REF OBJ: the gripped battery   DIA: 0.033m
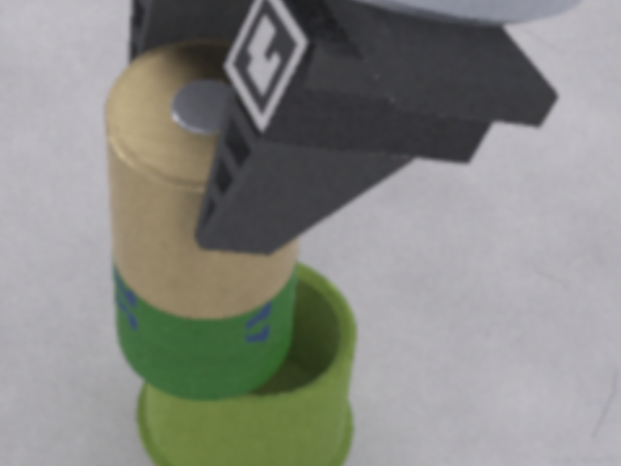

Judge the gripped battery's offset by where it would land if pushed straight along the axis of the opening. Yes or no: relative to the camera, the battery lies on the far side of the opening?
No
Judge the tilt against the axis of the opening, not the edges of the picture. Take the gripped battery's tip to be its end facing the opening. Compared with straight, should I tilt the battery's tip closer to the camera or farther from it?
Closer to the camera.
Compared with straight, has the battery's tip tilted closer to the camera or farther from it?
Farther from the camera.
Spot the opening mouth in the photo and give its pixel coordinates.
(252, 321)
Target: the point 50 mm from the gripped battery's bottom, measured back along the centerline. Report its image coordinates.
(205, 154)
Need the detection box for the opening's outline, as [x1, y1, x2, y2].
[165, 259, 341, 389]
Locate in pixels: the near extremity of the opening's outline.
(248, 389)
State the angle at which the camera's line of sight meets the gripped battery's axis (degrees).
34°
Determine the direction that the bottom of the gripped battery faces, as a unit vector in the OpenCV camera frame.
[0.06, 0.70, 0.71]
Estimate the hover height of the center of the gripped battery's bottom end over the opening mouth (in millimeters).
2.5 mm
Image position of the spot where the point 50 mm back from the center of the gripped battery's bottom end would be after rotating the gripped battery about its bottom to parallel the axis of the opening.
(216, 122)
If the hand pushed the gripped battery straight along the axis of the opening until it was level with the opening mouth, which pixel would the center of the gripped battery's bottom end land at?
(202, 335)
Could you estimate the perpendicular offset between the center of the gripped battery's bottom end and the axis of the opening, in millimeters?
10.5 mm
